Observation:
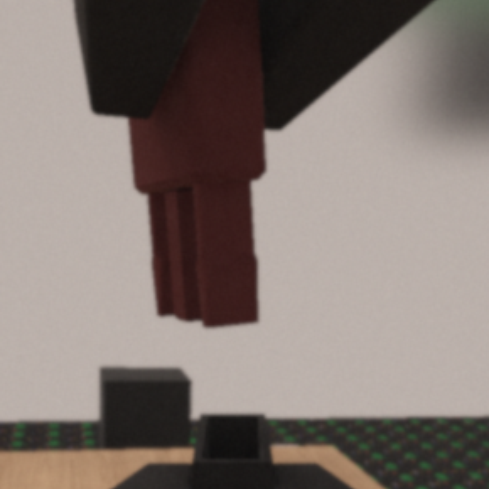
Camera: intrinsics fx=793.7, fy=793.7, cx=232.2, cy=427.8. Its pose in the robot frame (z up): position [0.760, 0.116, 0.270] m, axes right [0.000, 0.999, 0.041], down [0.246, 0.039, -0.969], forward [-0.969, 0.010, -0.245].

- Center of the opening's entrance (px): [232, 435]
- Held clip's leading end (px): [204, 318]
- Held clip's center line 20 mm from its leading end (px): [194, 173]
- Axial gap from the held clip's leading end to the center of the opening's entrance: 0.017 m
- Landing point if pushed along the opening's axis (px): [205, 433]
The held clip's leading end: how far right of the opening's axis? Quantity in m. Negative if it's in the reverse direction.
-0.004
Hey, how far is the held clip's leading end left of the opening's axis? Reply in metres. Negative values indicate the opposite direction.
0.004
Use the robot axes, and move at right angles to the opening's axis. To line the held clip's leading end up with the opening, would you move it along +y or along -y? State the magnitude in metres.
0.004 m +y
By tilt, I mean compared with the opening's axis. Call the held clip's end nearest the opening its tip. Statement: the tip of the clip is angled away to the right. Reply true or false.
true
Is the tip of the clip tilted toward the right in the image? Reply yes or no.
yes
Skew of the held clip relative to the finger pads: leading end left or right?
Right
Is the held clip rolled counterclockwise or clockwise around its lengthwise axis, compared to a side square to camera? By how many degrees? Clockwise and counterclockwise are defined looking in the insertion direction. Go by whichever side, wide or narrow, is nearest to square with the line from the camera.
20.8° counterclockwise
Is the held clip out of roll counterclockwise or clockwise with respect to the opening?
Counterclockwise
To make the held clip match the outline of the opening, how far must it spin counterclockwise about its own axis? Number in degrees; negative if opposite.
-23.2
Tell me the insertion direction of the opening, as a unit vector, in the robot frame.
[0.00, 0.04, -1.00]
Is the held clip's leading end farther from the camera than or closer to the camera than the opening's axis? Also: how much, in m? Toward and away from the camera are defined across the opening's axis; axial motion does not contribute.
0.001 m farther
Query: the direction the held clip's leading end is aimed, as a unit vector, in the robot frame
[0.00, 0.10, -0.99]
